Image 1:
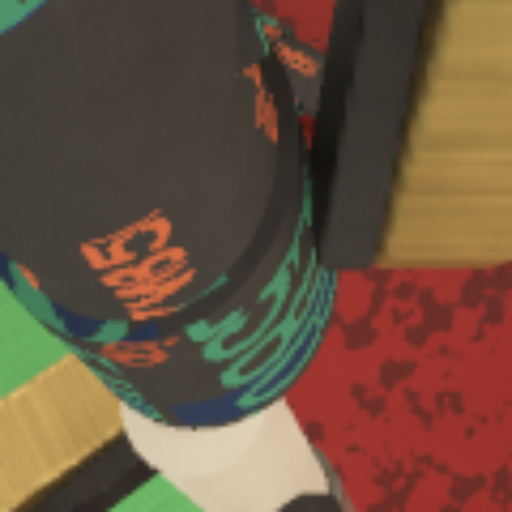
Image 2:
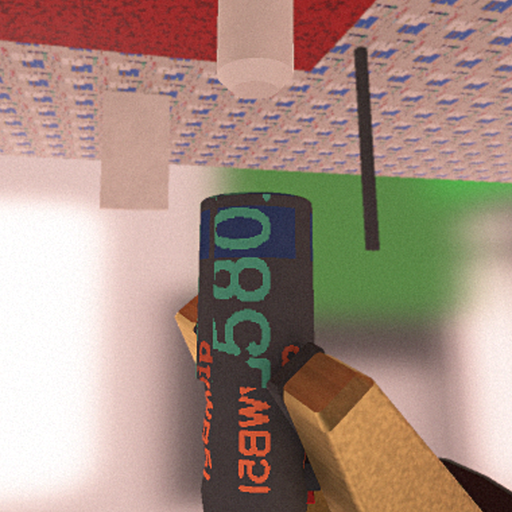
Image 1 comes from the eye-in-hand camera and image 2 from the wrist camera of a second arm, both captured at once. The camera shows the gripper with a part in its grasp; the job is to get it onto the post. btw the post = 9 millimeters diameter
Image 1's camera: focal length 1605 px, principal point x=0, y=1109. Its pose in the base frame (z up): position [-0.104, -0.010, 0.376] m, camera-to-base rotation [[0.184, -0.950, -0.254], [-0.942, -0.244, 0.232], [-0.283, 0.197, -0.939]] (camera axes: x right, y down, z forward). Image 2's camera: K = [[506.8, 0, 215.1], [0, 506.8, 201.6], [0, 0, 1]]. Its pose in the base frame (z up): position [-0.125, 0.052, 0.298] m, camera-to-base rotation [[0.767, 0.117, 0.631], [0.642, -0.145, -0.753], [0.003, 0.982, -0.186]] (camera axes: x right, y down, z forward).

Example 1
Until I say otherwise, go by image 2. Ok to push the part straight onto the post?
Not yet. Shift the part 3.7 mm closer to the camera. Then guide it straight on.
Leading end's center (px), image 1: x=207, y=293
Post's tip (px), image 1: x=188, y=391
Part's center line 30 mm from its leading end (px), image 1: x=74, y=66
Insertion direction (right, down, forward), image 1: [0.27, -0.22, 0.94]
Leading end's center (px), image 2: x=255, y=202
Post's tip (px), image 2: x=254, y=90
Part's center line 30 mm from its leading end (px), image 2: x=254, y=474
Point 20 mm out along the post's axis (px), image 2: x=253, y=261
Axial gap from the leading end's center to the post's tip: 12.7 mm
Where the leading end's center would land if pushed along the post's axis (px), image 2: x=256, y=102
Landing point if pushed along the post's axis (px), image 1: x=239, y=349
